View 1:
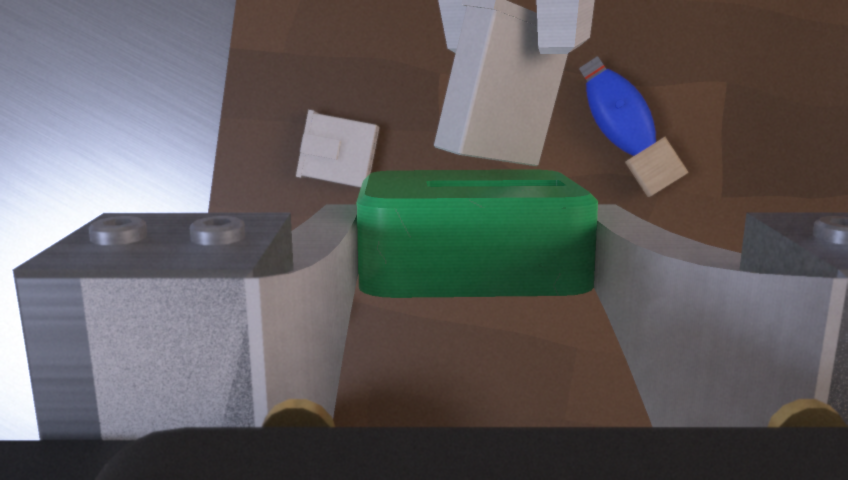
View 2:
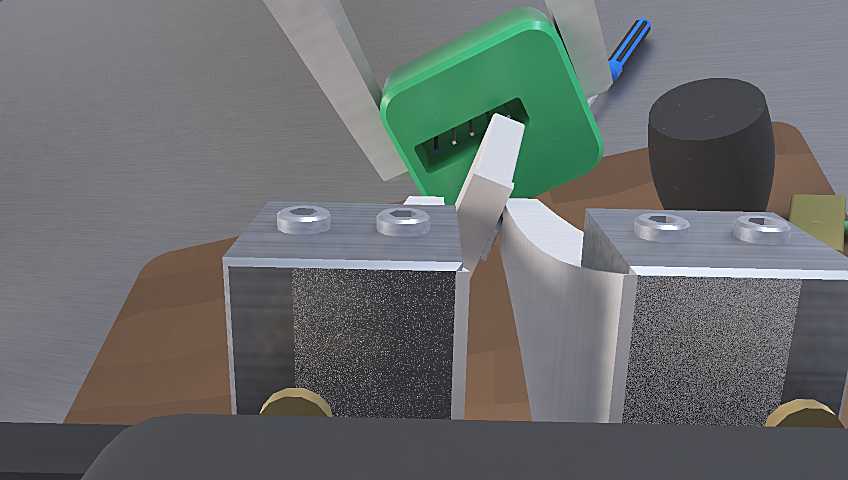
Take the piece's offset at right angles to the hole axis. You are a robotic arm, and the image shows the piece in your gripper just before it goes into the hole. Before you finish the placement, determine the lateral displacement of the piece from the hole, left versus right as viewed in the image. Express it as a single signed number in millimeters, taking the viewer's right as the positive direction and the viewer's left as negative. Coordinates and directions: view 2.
+2.4 mm

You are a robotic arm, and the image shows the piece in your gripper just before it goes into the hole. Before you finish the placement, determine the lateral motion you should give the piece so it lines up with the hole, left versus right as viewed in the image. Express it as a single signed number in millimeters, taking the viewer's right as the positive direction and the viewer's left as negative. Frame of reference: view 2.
-2.4 mm

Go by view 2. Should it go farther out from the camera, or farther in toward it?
Farther in toward the camera, 5.7 mm.

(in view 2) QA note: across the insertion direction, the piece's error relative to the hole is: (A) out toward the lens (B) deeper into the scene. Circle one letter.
B

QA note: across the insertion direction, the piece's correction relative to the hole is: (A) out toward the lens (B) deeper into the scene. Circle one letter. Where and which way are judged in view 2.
A

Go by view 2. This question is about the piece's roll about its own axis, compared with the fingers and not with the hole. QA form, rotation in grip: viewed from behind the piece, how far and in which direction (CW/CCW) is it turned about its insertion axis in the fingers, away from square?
17° CW

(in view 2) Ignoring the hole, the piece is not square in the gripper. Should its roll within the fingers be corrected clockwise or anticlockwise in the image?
Anticlockwise

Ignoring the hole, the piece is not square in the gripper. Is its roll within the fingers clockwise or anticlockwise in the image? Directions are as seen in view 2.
Clockwise

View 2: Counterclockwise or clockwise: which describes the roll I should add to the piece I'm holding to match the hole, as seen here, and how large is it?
Clockwise, 44°.

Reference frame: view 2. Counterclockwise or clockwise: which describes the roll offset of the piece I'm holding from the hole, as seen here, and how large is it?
Counterclockwise, 44°.

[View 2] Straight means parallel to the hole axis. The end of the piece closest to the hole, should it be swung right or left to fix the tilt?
It should be swung left.

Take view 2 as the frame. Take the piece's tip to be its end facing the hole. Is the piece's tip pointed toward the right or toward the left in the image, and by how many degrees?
Toward the right, 13°

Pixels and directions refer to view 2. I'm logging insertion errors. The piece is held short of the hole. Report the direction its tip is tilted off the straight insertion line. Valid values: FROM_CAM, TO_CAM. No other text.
TO_CAM
